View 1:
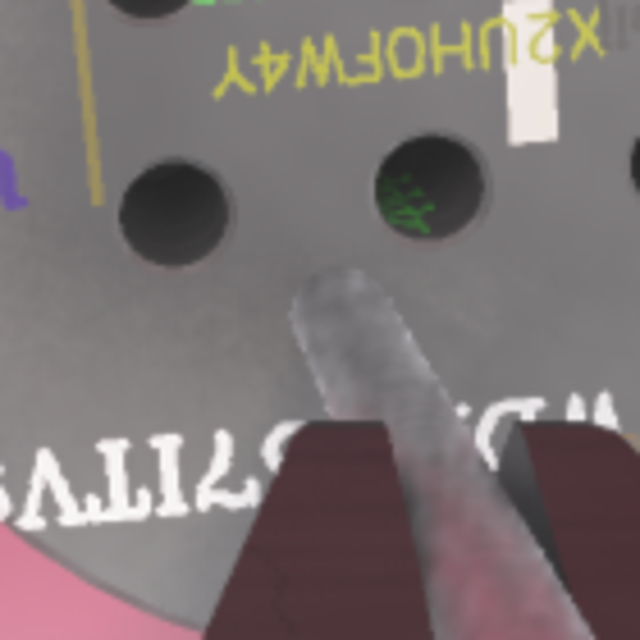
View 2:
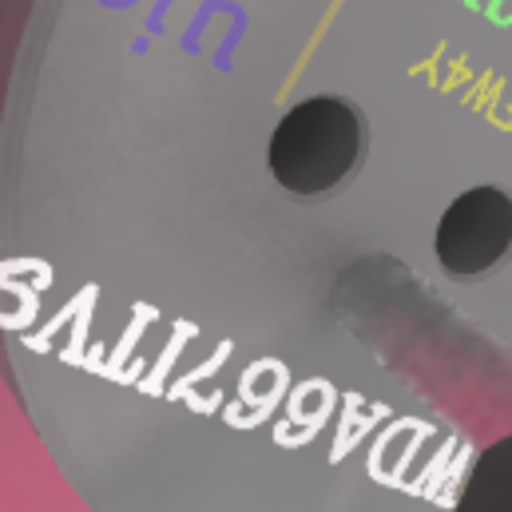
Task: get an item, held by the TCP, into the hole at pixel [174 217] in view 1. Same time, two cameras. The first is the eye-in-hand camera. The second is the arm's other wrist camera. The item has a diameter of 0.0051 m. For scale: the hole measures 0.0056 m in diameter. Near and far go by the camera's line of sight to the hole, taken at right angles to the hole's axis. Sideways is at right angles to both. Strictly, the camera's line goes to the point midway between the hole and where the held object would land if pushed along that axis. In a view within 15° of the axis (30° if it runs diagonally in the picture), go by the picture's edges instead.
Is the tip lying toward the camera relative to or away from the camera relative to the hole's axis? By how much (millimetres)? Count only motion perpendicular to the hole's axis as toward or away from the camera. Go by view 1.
Away, 8.0 mm
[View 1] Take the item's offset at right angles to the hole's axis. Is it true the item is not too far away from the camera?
No
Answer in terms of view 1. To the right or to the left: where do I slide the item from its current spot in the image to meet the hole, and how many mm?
To the left, 6.0 mm
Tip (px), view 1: [339, 311]
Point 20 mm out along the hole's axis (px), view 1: [218, 362]
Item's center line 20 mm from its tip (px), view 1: [426, 481]
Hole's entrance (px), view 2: [318, 149]
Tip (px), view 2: [368, 291]
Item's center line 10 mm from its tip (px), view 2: [462, 373]
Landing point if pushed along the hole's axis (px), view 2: [366, 290]
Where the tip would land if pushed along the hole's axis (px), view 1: [338, 310]
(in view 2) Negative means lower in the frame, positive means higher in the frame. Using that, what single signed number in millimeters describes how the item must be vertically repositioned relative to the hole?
+4.4 mm
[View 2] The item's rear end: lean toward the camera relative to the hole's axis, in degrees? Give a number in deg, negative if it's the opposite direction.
0.0
